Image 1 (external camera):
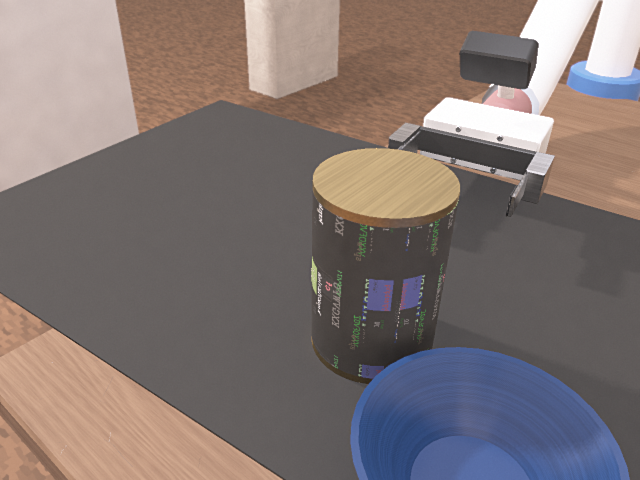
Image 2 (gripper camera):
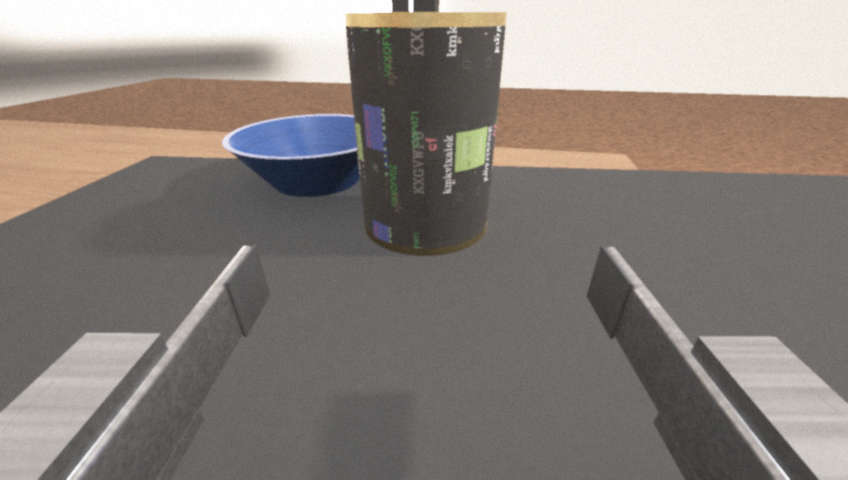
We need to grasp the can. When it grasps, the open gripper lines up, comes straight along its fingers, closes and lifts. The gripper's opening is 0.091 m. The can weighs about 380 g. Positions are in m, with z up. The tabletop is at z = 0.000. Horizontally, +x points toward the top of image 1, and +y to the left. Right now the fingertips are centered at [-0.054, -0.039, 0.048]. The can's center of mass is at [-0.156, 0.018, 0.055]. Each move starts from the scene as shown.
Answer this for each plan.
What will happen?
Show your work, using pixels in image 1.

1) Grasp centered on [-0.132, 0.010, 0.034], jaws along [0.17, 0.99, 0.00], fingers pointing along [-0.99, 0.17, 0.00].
Open fingertips: [311, 261] and [459, 278]
Their height above the table: 0.034 m
Way in: clear.
The fingers overlap it by 0.012 m from their tips.
They meet a corner or a slope.
That's too steep for friction to hold.
Answer: It slips out as the fingers close.

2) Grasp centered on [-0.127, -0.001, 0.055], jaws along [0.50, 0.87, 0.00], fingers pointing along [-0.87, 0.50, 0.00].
Open fingertips: [338, 217] and [479, 260]
Their height above the table: 0.055 m
Way in: clear.
The fingers overlap it by 0.002 m from their tips.
They meet a corner or a slope.
That's too steep for friction to hold.
Answer: It slips out as the fingers close.
